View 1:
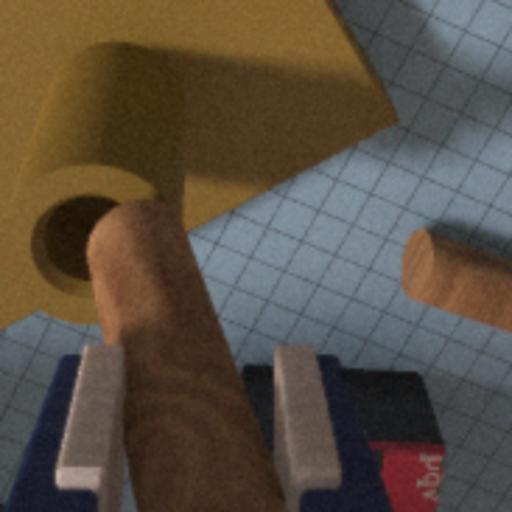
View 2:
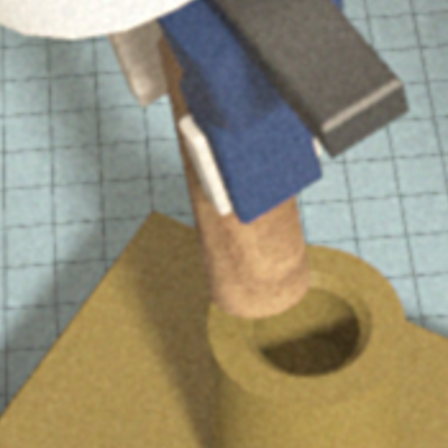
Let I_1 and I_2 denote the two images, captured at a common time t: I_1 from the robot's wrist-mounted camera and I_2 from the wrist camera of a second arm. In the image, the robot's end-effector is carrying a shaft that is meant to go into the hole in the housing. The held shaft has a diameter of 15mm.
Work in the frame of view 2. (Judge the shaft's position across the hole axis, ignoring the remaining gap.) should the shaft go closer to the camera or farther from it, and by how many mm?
closer to the camera, 4.7 mm
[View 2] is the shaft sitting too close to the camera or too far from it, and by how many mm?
too far from the camera, 4.7 mm
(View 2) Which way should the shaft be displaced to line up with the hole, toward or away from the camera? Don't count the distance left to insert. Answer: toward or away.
toward
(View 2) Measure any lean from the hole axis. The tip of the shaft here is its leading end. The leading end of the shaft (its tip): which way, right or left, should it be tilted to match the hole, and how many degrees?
Left, 7°
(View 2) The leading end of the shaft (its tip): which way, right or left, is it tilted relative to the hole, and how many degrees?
Right, 7°
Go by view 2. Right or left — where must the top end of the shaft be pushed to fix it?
It must be pushed to the right.
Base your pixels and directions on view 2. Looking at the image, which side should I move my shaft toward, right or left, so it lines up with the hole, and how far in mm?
Right, 6.7 mm
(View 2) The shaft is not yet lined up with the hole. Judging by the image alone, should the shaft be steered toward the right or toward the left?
Toward the right
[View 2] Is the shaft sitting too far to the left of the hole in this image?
Yes
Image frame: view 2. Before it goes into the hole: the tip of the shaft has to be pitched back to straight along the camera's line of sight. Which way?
Away from the lens
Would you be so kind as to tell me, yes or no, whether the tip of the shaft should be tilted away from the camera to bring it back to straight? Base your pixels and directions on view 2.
Yes
